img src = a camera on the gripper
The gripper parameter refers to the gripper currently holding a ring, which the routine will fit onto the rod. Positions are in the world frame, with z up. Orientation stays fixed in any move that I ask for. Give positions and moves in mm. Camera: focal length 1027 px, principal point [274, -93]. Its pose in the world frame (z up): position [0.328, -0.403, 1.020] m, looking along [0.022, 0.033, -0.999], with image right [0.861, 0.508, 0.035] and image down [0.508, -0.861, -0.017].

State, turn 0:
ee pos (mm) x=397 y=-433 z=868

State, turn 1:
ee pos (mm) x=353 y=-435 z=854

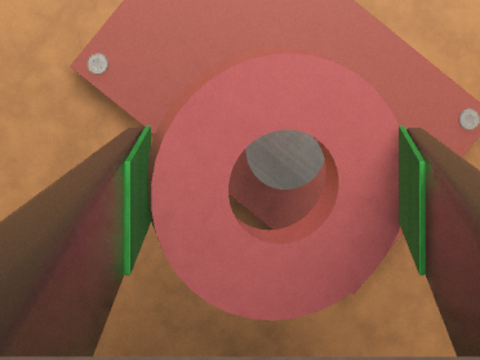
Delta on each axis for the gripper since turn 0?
x=-44 y=-2 z=-14
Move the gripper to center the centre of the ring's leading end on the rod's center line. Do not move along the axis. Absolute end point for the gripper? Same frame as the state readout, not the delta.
x=361 y=-439 z=854
